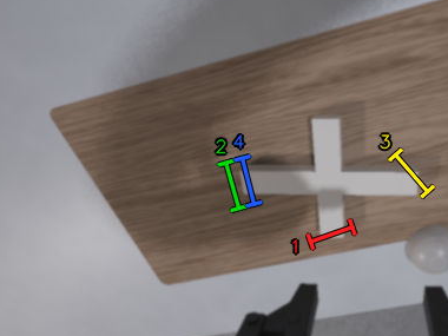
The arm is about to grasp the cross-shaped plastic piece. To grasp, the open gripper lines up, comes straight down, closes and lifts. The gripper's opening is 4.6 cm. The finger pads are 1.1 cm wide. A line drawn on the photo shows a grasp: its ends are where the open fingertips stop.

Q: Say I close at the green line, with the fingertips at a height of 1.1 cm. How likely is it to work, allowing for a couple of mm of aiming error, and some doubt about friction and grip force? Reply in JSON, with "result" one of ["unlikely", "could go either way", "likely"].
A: {"result": "unlikely"}
